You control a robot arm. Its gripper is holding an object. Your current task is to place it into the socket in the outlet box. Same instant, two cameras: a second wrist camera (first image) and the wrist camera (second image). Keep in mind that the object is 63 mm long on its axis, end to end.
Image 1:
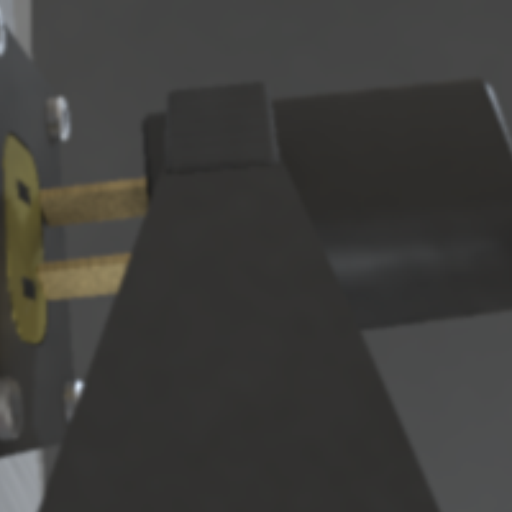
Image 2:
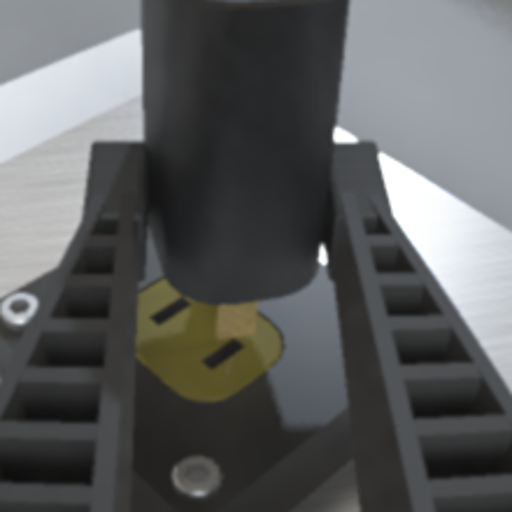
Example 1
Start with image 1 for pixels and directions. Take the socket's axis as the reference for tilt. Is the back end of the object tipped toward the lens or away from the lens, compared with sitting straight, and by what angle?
Away from the lens, 2°
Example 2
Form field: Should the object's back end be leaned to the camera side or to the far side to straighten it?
The back end should be leaned 2° to the camera side.
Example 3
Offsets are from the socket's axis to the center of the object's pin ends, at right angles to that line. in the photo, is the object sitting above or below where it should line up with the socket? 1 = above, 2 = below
2
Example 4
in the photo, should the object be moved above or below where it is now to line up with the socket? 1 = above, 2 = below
1
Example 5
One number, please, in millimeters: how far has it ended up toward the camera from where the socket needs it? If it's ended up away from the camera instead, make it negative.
-6.8 mm
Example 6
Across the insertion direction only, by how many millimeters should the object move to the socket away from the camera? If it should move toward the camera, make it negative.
-6.8 mm
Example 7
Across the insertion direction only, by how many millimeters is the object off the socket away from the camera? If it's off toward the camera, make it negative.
+6.8 mm
